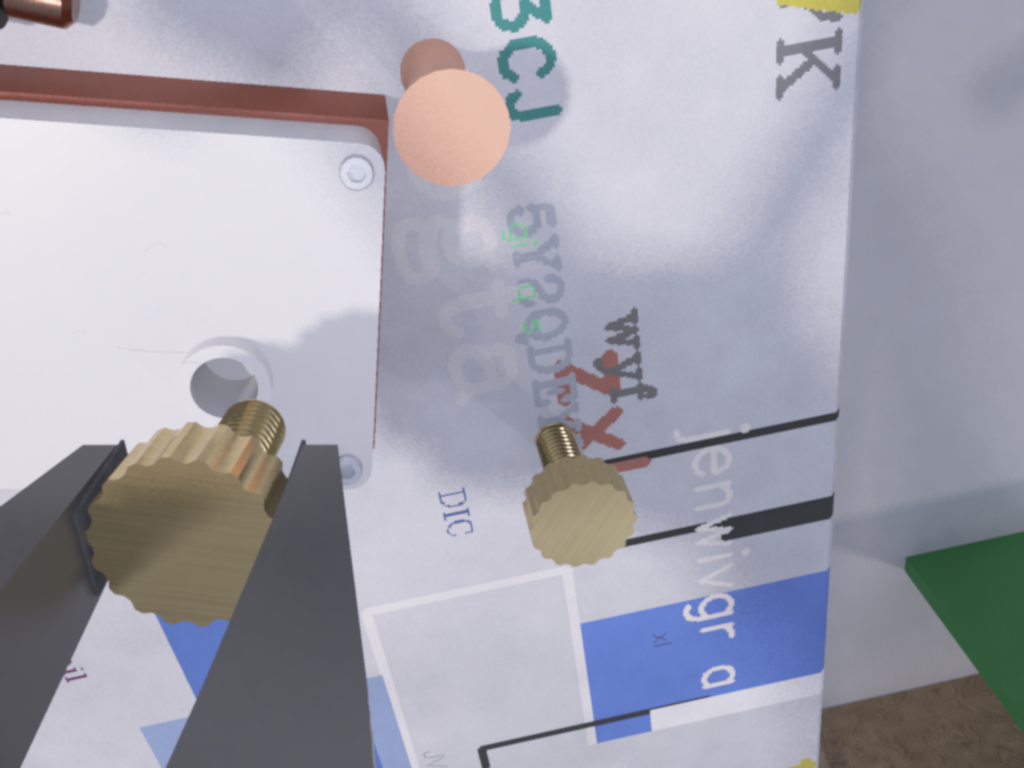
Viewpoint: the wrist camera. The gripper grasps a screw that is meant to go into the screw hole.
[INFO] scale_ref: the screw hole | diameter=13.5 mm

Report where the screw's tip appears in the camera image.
[255, 426]
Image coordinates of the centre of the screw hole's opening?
[224, 388]
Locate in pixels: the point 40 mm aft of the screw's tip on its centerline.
[186, 542]
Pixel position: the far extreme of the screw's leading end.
[249, 453]
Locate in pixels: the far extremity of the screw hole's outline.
[217, 417]
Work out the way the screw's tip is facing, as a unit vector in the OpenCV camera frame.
[0.00, -0.38, 0.92]
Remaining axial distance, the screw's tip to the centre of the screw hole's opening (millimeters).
20 mm
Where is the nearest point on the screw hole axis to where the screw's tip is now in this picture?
[212, 431]
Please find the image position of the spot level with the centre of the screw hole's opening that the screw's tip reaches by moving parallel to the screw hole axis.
[262, 384]
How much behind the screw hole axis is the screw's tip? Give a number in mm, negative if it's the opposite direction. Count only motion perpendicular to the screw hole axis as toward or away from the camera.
-3
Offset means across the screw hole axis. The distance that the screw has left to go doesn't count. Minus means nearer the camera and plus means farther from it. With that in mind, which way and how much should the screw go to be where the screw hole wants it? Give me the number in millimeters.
+3 mm
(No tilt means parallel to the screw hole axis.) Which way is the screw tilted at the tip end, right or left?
Right
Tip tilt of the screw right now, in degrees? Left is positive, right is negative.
-9°
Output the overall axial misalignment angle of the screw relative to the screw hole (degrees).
10 degrees
